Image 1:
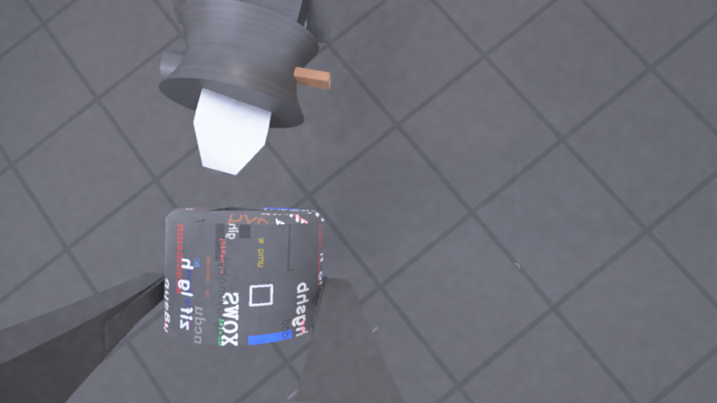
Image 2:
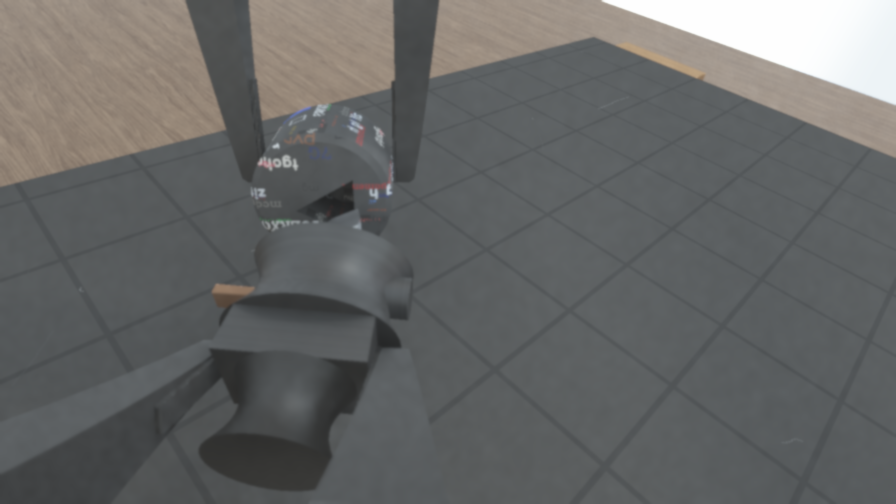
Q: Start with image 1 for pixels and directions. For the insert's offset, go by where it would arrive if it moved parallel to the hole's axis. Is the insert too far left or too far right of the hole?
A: left
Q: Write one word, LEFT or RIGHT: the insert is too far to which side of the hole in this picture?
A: LEFT
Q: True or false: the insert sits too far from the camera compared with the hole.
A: False
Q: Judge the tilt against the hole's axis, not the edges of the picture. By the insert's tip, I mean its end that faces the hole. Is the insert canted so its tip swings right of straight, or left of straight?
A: Left
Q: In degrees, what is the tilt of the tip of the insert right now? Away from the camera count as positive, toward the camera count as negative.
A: -8.7°
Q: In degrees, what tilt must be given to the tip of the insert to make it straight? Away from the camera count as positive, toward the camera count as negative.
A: +8.7°
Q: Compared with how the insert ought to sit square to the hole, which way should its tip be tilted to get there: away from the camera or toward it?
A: Away from the camera
